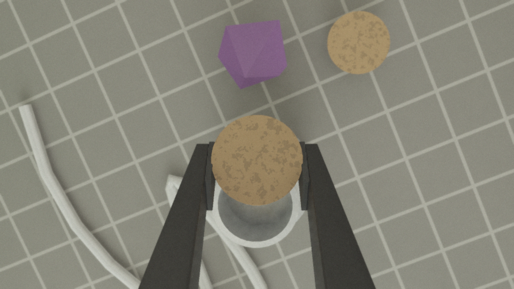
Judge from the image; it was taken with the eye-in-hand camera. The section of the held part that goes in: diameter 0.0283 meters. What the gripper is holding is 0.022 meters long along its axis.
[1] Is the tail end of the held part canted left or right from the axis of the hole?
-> right

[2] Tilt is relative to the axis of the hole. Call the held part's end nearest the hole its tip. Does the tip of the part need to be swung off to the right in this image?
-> Yes.

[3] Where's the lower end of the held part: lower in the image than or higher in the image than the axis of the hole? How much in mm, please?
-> higher, 15 mm

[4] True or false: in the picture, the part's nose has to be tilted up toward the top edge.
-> True
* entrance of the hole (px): (254, 205)
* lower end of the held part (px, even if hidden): (257, 169)
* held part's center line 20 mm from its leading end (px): (257, 160)
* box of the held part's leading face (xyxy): [224, 137, 289, 202]
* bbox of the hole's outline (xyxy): [217, 168, 292, 241]
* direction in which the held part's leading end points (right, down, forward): [0.00, 0.20, 0.98]
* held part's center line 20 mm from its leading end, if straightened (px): (252, 180)
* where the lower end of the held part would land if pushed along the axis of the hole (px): (258, 166)
